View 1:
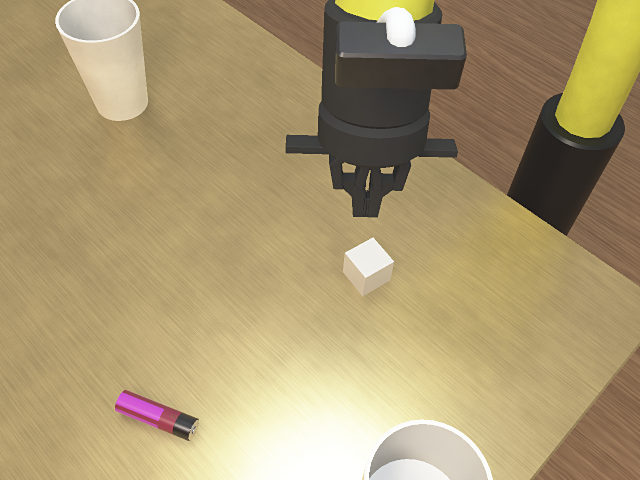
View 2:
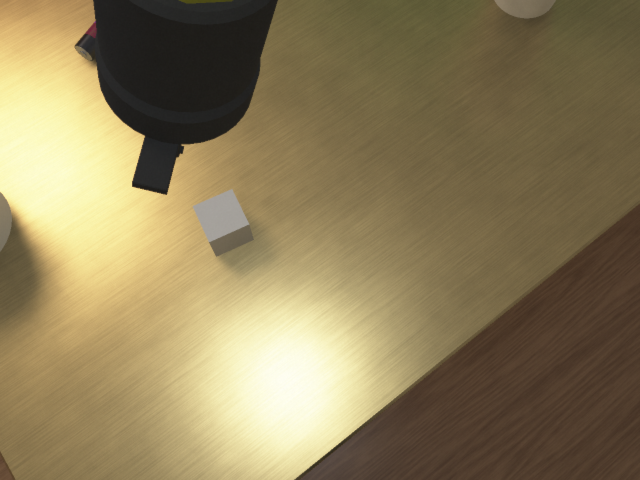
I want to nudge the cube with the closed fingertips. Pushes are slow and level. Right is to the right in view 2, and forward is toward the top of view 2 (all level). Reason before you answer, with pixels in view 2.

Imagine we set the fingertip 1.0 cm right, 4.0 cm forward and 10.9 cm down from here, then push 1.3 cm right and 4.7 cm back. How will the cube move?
Center of mass: (224, 223)
Path: (221, 163) to (234, 217)
Looking along the push, its line passes 0.8 cm left of the center of mass.
Pushing on the left turns it clockwise.
Answer: It slides, and turns clockwise by about 75° (seen from above).
